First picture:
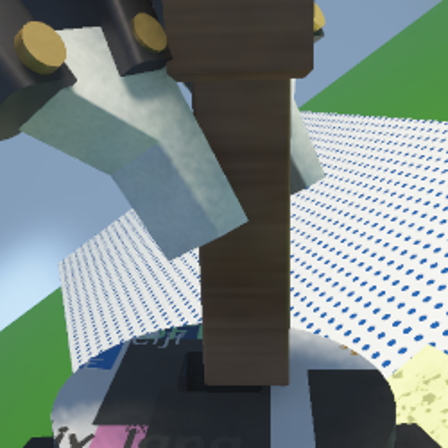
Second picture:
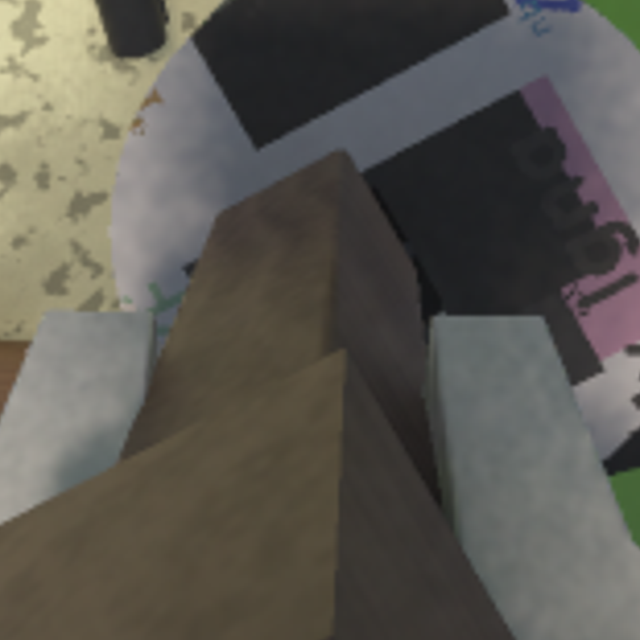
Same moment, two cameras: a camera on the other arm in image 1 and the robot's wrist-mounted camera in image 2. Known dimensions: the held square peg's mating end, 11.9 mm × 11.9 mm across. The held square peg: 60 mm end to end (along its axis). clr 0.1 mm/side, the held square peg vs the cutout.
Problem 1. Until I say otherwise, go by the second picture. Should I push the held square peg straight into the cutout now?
Not yet. Move the held square peg 3 mm right and 3 mm farther from the camera. Then push it straight in.
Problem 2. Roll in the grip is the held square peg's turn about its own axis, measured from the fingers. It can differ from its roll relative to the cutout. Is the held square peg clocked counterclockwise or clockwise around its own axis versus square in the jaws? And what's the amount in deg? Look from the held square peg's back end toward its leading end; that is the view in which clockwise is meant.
30° counterclockwise
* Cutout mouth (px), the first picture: [221, 370]
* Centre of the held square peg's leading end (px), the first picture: [248, 364]
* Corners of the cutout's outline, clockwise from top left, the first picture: [185, 351], [262, 352], [262, 392], [174, 391]
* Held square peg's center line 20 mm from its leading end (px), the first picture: [245, 236]
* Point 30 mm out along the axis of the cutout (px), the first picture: [214, 171]
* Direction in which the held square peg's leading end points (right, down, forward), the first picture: [0.03, 0.94, 0.33]
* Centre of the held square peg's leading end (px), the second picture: [315, 246]
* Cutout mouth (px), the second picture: [344, 283]
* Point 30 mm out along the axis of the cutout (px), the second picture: [330, 504]
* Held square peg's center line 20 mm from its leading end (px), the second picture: [300, 363]
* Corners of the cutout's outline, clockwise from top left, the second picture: [239, 253], [373, 182], [450, 314], [315, 383]
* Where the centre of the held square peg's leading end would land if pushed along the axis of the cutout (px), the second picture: [315, 242]
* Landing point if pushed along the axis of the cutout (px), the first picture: [248, 370]
